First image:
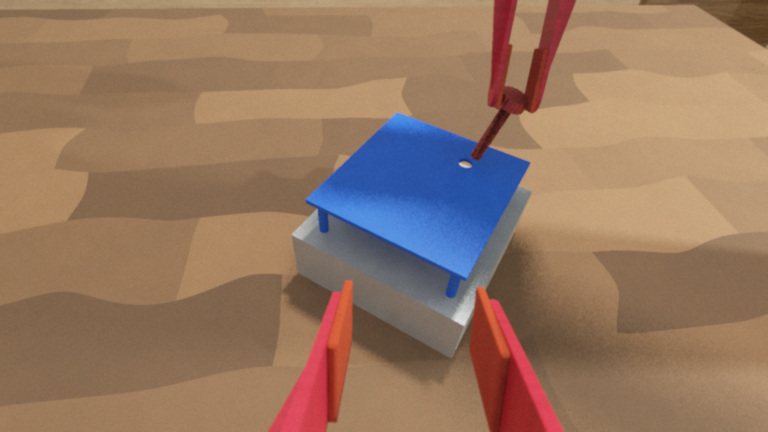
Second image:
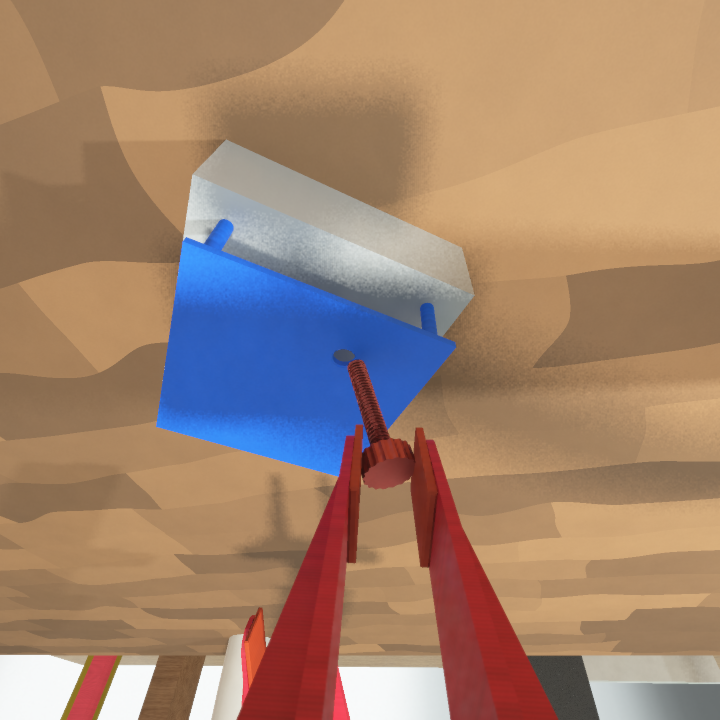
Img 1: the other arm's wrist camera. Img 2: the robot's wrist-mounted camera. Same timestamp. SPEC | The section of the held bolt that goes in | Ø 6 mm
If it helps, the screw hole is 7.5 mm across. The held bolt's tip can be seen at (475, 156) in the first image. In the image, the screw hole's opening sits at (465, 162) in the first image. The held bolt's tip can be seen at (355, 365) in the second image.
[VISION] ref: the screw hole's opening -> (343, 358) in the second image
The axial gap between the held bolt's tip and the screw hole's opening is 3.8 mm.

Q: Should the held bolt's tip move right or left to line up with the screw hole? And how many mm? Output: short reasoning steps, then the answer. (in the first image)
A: Leading end at (475, 156), screw hole at (465, 162)
Gap along the axis ≈ 3.8 mm
Pushed straight in, it lands at (473, 162)
Its miss has a component of 7.5 px right
Scale that way ≈ 1.86 px/mm
Offset = 7.5 / 1.86 = 4.0 mm
Answer: left, 4.0 mm
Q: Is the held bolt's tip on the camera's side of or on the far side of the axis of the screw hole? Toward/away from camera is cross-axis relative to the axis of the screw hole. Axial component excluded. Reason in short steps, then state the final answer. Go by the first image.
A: The first image: leading end at (475, 156), screw hole at (465, 162)
The second image: leading end at (355, 365), screw hole at (343, 358)
Let g be the gap along the axis, d the offset away from the first image's camera, and s the offset to the right in the first image
s ≈ 4.0 mm
In the first image it looks 4.0 mm out along the axis: 0.78 g + 0.62 d - 0.01 s = 4.0
In the second image it looks 1.7 mm out along the axis: 0.69 g - 0.72 d + 0.05 s = 1.7
Solving: g = 3.9 mm, d = 1.6 mm
Answer: far side
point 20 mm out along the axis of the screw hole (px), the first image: (473, 132)
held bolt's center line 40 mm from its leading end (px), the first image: (515, 95)
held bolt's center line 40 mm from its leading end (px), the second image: (390, 473)
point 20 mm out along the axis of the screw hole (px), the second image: (338, 405)
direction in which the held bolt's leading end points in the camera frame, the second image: [-0.22, -0.67, 0.71]
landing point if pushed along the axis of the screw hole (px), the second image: (356, 357)
